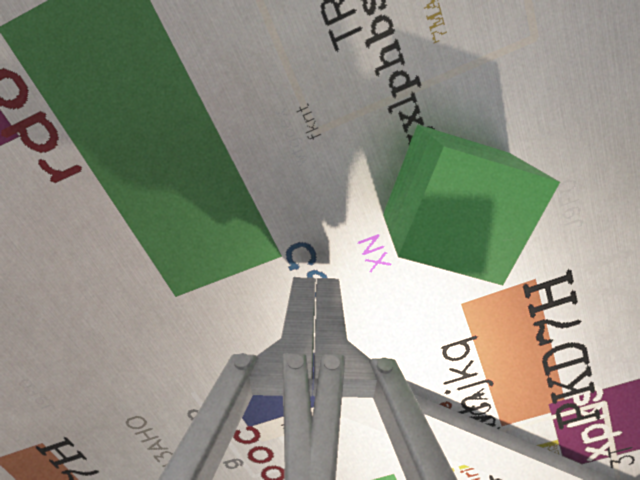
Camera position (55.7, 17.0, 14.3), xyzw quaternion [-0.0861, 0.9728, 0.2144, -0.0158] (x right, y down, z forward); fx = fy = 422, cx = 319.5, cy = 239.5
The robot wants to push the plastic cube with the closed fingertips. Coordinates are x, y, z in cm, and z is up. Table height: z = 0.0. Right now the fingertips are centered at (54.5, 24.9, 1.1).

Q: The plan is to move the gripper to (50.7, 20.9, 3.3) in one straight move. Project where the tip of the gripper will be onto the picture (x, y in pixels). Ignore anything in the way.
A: (473, 226)

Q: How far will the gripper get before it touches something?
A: About 3.1 cm

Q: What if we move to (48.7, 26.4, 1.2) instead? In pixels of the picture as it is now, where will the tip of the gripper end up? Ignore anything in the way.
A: (457, 345)

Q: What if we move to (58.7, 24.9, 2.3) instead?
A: (188, 286)

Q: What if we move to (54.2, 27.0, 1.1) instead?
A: (314, 334)
